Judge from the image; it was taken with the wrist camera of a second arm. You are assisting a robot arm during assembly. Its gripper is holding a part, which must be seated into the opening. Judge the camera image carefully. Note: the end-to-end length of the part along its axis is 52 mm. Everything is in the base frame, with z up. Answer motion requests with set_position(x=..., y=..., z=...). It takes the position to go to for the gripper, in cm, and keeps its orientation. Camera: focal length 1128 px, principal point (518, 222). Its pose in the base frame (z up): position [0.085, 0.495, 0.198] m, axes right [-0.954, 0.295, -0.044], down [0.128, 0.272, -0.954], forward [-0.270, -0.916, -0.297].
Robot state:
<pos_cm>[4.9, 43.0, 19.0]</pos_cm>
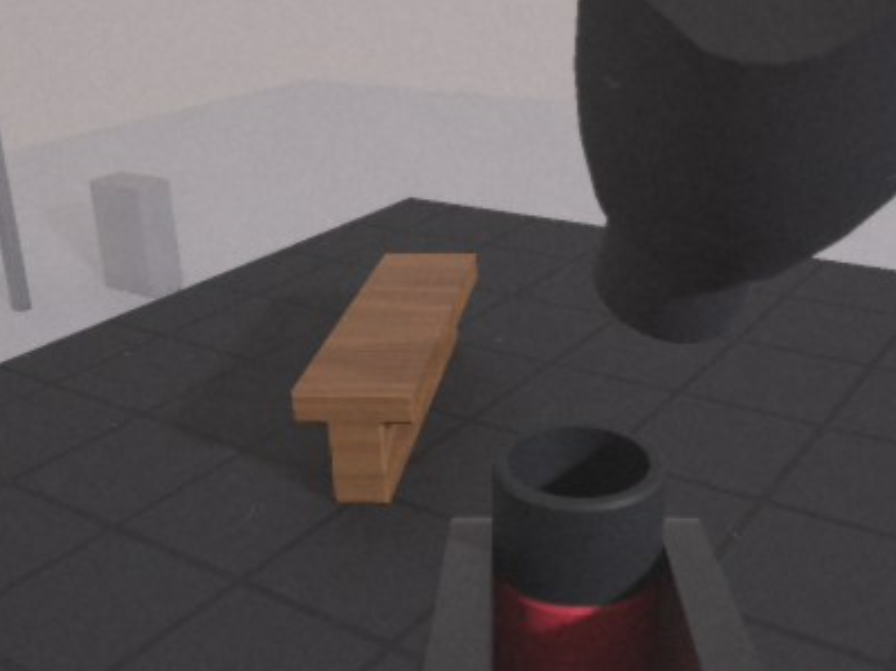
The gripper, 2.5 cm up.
set_position(x=4.9, y=43.0, z=21.5)
